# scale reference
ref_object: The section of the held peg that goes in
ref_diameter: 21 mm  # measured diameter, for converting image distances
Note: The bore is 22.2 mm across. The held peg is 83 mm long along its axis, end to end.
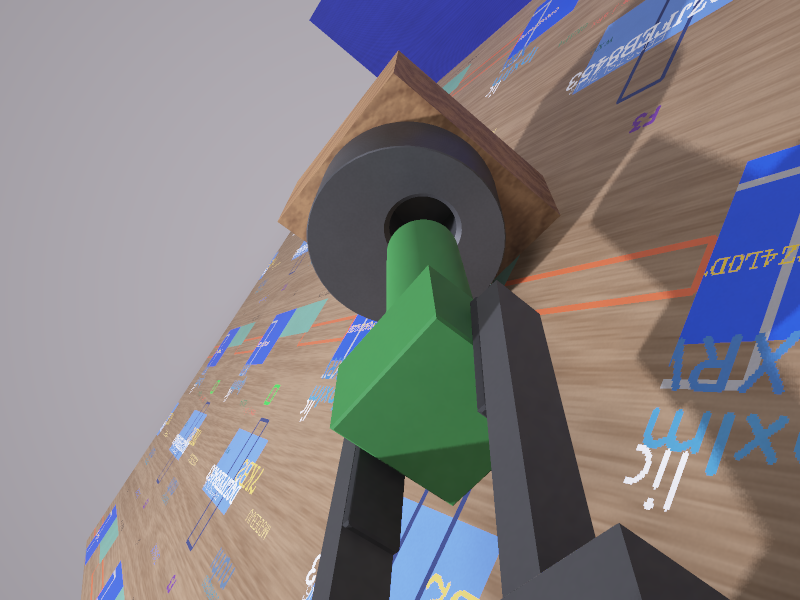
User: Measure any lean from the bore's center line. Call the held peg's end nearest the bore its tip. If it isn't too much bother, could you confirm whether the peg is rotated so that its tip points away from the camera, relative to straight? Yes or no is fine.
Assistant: Yes
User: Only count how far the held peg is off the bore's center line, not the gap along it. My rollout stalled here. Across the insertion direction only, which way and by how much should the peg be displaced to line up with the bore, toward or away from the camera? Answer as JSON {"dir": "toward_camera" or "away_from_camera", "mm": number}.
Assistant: {"dir": "away_from_camera", "mm": 3}
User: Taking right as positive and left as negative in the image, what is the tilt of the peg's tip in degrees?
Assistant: -3°
